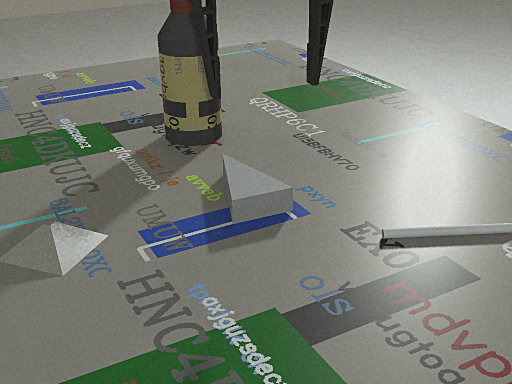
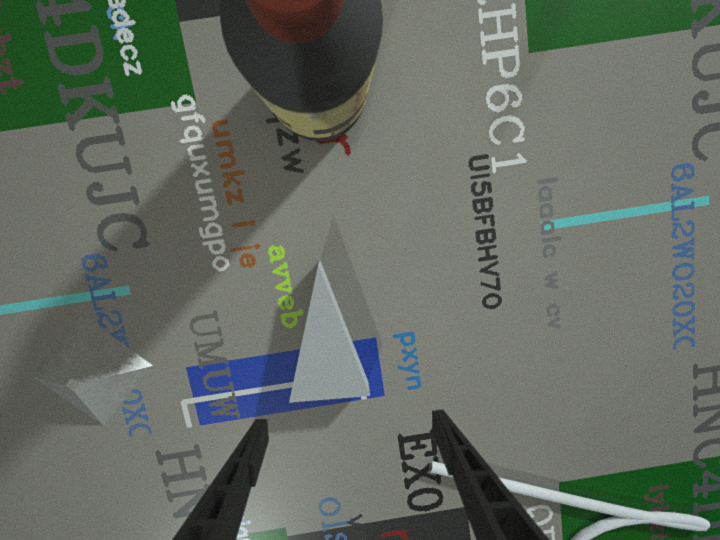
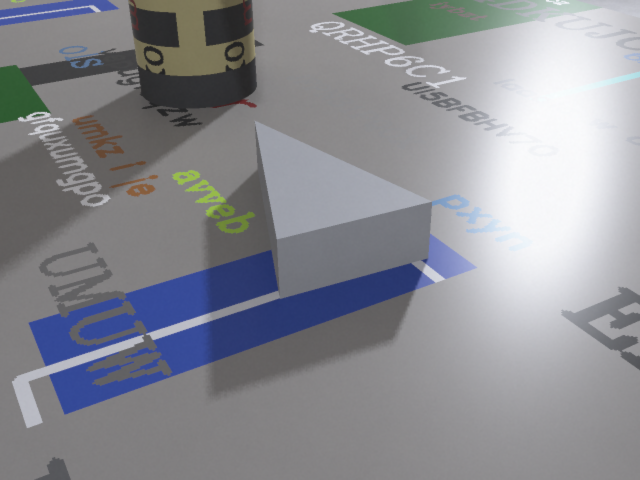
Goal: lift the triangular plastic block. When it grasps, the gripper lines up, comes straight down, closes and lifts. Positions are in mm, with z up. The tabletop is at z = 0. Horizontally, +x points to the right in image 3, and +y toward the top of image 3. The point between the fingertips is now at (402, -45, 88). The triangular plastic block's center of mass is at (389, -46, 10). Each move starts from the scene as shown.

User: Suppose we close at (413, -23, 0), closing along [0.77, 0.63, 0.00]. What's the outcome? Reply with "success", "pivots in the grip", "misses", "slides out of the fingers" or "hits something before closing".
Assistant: hits something before closing

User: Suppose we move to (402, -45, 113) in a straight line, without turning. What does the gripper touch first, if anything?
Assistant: Nothing

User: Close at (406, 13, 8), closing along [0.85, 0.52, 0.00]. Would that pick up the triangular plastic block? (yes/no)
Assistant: no

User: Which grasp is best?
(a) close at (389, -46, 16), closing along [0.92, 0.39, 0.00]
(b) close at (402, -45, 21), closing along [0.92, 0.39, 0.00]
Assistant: (a)

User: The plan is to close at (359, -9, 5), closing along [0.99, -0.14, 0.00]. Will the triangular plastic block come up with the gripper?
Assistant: Yes.
